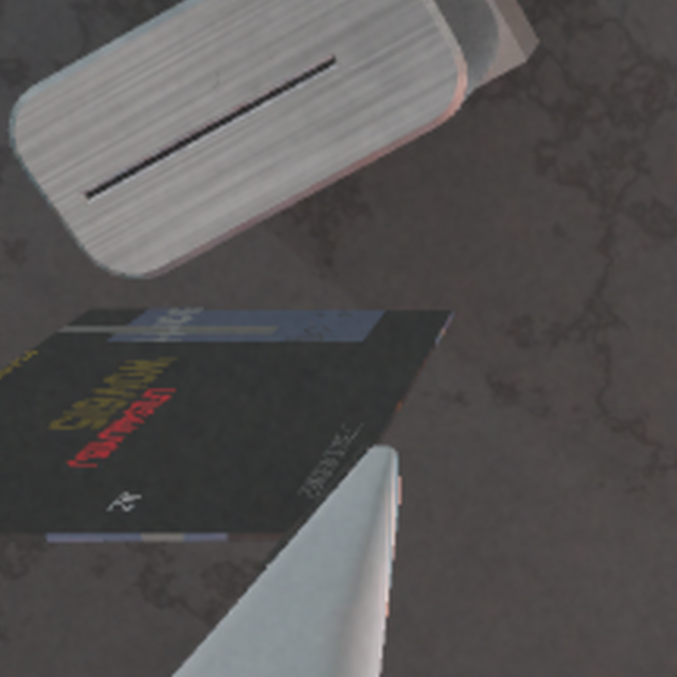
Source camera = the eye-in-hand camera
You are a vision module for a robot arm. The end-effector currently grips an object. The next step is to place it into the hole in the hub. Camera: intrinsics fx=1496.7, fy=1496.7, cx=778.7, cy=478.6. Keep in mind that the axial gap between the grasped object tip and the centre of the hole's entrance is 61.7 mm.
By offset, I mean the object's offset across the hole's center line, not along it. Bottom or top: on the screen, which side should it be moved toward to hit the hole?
top
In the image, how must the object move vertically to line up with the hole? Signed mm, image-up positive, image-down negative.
+17 mm
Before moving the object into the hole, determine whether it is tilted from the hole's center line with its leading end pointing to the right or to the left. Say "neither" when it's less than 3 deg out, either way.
neither
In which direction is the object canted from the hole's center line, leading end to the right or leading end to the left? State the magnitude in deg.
right, 0.7 deg
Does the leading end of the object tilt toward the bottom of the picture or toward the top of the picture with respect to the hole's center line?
down
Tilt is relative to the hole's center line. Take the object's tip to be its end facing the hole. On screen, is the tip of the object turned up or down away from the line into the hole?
down
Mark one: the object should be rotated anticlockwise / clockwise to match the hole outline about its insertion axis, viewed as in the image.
anticlockwise
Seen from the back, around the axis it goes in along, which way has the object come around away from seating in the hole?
Clockwise
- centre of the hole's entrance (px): (208, 130)
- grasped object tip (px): (273, 312)
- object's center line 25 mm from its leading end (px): (225, 359)
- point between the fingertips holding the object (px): (112, 468)
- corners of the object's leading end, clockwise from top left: (100, 308), (444, 309), (444, 315), (101, 314)
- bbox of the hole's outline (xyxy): [87, 60, 331, 198]
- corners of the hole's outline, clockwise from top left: (87, 192), (327, 60), (331, 66), (91, 198)
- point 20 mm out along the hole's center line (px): (174, 151)
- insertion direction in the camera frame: [-0.06, -0.39, 0.92]
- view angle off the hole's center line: 19.4 deg
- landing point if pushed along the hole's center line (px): (353, 217)
